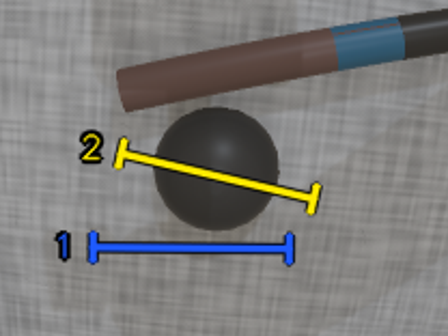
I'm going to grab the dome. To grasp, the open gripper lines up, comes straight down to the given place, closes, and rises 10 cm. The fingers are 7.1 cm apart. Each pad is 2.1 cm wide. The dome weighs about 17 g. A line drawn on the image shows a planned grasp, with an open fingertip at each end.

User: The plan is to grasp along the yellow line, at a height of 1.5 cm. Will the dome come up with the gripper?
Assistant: No
